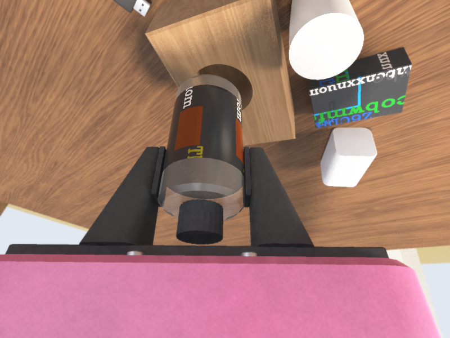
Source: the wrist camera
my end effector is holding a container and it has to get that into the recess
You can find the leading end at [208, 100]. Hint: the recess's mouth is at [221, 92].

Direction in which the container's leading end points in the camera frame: [0.01, -0.84, 0.54]
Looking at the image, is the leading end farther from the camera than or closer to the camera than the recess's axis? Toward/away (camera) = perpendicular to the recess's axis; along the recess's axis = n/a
Closer
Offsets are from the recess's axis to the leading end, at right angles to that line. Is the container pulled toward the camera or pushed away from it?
pulled
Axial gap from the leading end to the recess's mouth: 12.8 mm
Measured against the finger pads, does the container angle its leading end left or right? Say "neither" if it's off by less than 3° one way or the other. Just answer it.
neither
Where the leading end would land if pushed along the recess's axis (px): [212, 84]
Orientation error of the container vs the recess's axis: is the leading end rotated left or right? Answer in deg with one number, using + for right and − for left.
-6
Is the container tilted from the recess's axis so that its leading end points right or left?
Left
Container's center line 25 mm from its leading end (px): [206, 134]
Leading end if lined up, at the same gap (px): [218, 107]
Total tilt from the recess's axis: 6°
